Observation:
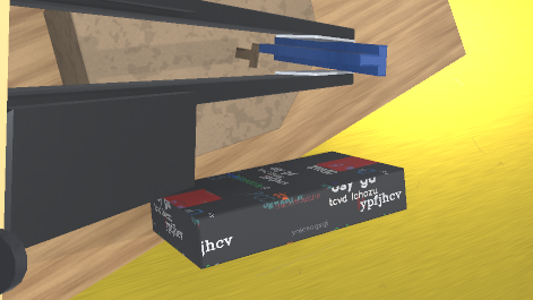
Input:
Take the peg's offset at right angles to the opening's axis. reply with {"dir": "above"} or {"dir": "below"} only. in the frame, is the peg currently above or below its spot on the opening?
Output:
{"dir": "above"}
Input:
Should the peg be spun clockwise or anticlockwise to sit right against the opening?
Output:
clockwise
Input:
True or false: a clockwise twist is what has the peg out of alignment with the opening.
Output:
False
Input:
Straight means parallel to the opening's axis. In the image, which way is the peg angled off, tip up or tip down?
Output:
Tip up
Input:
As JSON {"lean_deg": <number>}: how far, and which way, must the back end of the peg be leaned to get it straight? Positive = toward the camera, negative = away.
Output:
{"lean_deg": -2}
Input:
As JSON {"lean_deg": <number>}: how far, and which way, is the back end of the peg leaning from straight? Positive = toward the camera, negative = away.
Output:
{"lean_deg": 2}
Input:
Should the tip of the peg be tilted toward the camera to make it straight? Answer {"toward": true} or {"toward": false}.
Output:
{"toward": true}
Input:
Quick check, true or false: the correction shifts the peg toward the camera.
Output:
True
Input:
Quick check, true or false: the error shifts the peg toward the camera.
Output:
False
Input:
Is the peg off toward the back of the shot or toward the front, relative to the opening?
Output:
Toward the back
